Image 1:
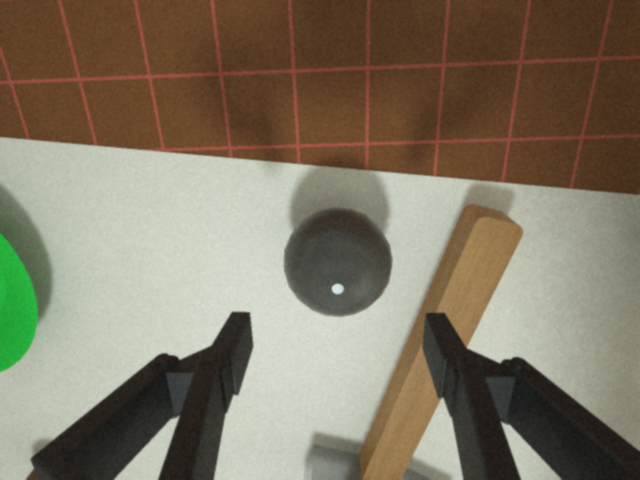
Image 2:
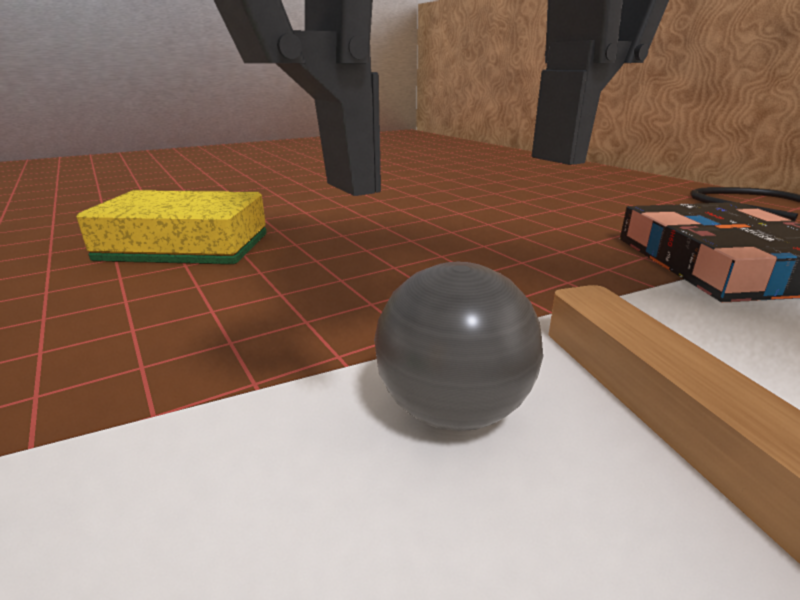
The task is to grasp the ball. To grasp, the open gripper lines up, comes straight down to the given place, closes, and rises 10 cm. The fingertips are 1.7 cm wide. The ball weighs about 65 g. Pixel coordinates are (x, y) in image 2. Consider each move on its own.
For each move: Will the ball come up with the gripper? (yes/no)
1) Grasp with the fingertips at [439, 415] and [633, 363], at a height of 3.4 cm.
no
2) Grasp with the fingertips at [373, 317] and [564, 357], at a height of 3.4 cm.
yes
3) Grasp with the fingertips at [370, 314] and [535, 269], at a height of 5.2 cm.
no
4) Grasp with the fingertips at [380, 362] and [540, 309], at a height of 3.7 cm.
yes
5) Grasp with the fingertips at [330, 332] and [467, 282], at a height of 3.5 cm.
no
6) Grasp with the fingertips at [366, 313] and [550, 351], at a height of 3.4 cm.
yes
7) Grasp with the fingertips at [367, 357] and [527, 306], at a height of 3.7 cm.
yes
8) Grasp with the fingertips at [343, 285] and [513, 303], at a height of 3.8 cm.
no
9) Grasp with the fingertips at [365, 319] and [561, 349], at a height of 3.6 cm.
yes
